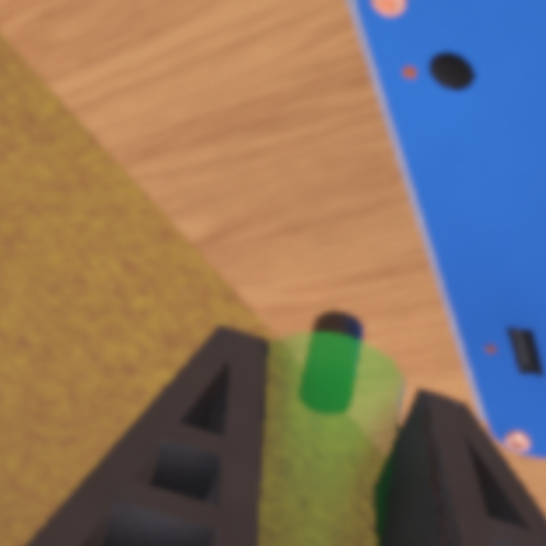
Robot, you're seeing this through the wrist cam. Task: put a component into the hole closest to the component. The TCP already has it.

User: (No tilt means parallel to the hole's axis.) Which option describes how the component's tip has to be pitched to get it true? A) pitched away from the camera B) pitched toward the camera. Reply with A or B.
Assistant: B

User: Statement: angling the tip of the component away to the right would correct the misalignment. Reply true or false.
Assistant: true

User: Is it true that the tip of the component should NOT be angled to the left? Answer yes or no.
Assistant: yes

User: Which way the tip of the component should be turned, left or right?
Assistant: It should be turned to the right.

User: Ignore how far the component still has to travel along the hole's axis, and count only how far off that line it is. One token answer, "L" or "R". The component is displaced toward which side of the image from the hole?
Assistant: R

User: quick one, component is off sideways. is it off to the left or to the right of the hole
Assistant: to the right
